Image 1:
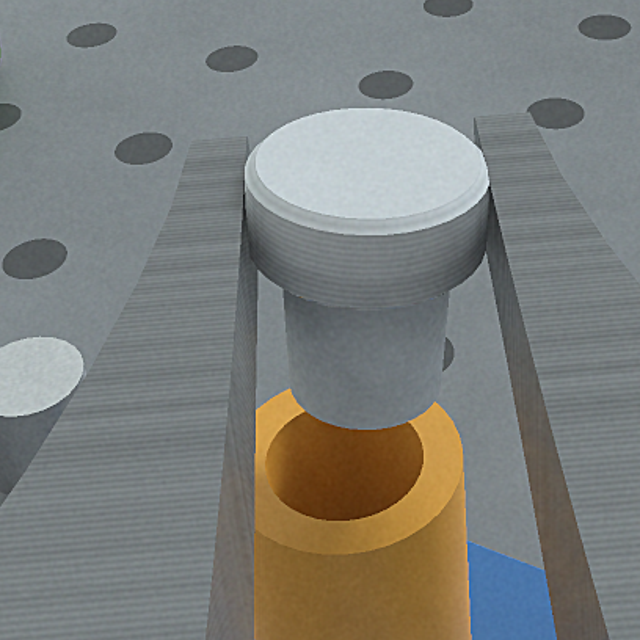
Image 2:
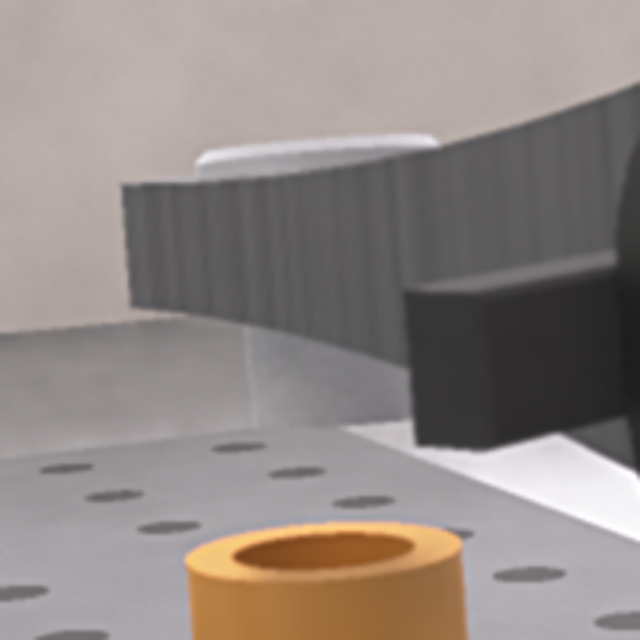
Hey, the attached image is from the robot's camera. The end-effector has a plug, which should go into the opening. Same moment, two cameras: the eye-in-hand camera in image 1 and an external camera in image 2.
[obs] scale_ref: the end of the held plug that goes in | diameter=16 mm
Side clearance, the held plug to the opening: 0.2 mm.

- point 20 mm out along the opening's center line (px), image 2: (306, 327)
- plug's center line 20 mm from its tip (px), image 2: (321, 200)
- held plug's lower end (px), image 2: (338, 423)
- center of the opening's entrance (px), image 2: (323, 550)
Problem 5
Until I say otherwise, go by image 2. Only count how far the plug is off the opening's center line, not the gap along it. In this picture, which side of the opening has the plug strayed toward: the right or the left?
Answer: It has strayed toward the right.
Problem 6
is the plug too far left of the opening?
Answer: no
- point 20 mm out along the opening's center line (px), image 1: (328, 310)
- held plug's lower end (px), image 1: (365, 378)
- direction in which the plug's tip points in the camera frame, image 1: [-0.01, 0.89, 0.45]
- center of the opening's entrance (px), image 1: (344, 457)
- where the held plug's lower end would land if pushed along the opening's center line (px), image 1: (372, 456)
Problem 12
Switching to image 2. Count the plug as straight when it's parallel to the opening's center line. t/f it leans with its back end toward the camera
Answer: false
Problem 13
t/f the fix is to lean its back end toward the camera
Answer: true
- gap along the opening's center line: 11.0 mm
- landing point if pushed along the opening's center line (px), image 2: (347, 544)
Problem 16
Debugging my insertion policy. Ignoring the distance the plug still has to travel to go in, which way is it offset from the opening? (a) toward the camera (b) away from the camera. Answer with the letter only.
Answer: b
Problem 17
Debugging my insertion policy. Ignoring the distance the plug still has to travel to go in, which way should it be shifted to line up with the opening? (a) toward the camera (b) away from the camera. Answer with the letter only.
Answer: a
